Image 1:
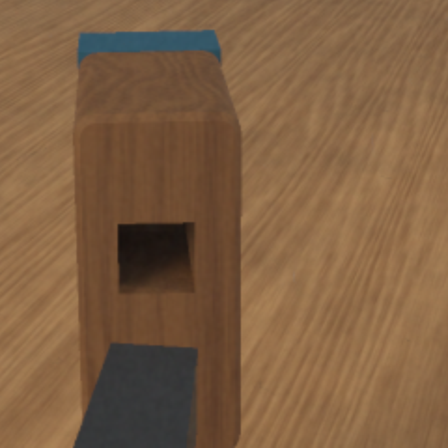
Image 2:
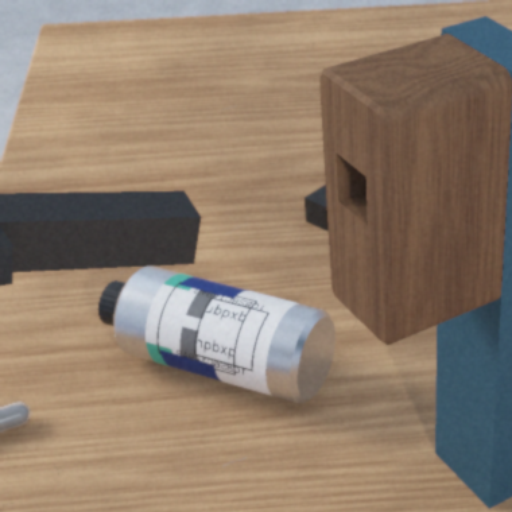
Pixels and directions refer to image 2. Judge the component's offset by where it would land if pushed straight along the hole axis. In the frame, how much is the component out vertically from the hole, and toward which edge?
4.0 mm, toward the top edge

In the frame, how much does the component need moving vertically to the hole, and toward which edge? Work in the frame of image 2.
4.0 mm, toward the bottom edge

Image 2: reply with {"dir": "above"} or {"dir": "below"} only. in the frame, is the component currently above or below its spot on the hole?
{"dir": "above"}

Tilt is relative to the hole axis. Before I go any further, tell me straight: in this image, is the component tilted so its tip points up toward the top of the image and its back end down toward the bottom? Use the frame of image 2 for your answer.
No

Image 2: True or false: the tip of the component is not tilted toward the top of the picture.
True

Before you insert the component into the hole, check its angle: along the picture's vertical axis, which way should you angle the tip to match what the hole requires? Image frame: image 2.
Up

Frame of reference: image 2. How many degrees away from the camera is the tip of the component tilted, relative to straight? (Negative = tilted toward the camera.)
3°

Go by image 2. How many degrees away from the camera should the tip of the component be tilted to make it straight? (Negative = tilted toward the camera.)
-3°

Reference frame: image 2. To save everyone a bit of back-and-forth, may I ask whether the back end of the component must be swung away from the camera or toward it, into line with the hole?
Away
